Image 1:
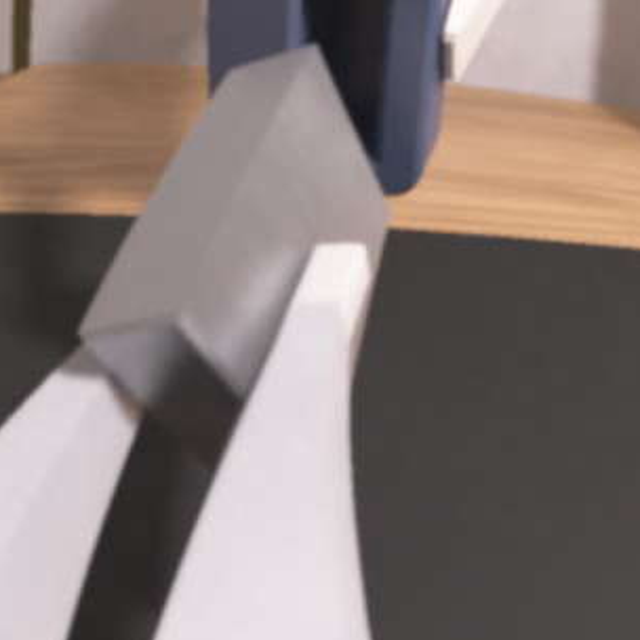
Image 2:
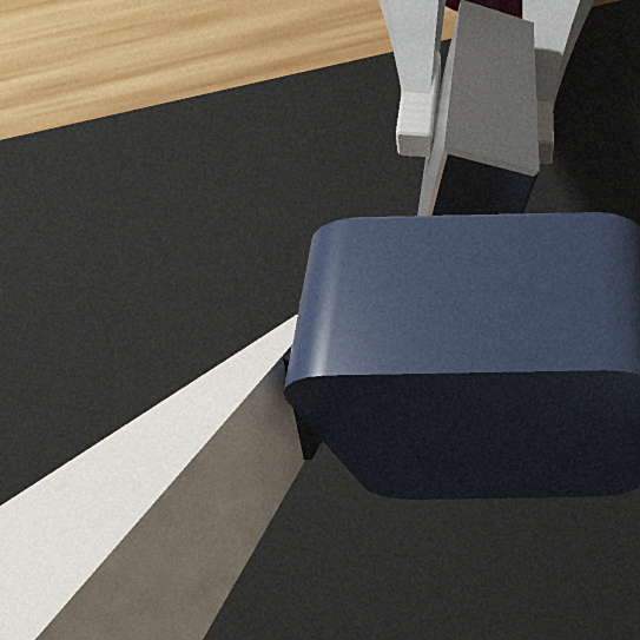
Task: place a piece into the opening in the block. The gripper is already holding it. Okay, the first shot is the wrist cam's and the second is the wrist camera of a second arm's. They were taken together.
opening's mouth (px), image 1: (336, 68)
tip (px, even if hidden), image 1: (314, 141)
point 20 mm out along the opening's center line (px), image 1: (305, 97)
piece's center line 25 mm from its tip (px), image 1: (277, 229)
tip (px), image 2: (467, 242)
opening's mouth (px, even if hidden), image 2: (464, 304)
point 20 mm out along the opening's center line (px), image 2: (470, 213)
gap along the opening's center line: 20 mm
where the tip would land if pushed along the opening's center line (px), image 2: (461, 329)
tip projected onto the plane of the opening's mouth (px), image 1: (342, 108)

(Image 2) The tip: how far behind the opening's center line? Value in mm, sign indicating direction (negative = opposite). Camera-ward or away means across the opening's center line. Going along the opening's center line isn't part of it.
9

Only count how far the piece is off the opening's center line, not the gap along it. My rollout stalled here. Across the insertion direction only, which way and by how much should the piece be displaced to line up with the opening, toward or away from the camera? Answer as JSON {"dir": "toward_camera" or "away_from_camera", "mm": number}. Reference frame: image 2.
{"dir": "toward_camera", "mm": 9}

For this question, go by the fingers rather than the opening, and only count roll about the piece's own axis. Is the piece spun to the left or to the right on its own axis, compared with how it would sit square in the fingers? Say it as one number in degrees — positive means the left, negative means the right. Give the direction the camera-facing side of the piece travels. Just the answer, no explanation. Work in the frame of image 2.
-13.2

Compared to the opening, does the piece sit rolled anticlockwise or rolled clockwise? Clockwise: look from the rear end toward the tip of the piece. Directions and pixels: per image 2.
anticlockwise

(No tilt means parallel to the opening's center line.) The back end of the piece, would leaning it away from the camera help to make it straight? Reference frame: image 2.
No

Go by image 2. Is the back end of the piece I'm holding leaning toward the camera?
No.
